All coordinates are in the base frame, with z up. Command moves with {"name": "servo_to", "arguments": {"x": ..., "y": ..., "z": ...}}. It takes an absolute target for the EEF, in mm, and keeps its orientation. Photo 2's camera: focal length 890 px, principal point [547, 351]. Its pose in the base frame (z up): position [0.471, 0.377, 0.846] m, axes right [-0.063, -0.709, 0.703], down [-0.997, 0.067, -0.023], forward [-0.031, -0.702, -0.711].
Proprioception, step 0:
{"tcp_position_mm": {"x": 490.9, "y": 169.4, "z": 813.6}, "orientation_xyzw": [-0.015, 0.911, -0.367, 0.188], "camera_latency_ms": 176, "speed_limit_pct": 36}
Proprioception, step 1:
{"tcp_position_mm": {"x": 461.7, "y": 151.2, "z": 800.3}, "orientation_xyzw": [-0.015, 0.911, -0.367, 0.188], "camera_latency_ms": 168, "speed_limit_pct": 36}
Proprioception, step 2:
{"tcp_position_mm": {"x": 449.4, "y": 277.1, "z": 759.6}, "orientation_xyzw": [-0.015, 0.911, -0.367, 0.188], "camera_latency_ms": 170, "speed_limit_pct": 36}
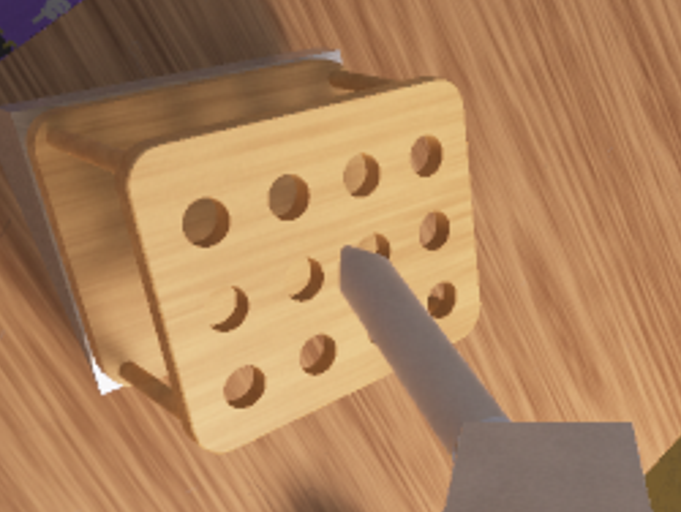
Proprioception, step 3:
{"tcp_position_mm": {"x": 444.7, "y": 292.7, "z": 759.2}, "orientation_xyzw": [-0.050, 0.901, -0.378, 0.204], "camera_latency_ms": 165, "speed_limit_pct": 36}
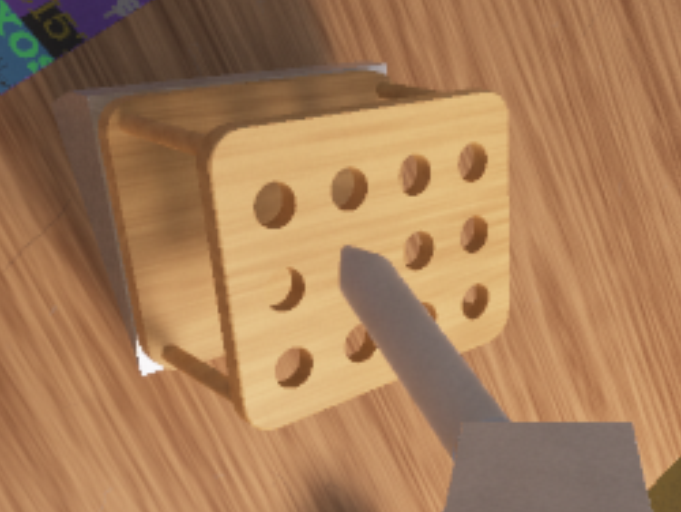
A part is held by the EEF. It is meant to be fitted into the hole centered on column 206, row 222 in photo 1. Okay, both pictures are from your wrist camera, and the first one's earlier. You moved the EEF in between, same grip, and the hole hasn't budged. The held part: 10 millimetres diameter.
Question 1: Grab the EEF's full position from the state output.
{"x": 444.7, "y": 292.7, "z": 759.2}
